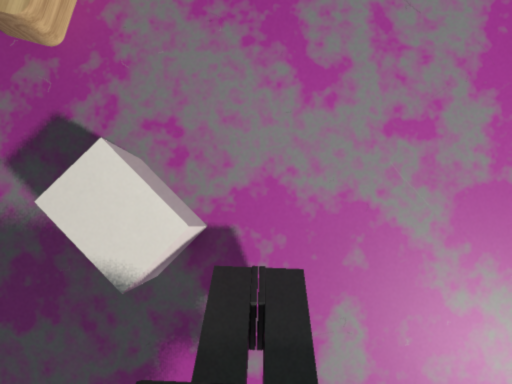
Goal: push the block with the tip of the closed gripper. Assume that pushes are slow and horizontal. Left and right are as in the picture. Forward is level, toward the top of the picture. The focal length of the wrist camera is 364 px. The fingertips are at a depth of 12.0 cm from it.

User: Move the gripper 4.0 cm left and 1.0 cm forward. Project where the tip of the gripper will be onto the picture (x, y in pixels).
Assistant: (137, 256)

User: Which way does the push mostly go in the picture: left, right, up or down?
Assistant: left

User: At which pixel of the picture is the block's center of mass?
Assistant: (132, 215)

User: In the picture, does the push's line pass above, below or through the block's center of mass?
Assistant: Below it

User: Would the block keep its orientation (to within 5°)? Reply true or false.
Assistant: false

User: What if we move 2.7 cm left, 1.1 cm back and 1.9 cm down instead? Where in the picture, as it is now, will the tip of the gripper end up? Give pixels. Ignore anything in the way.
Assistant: (187, 307)

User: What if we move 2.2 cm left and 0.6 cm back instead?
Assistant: (192, 307)
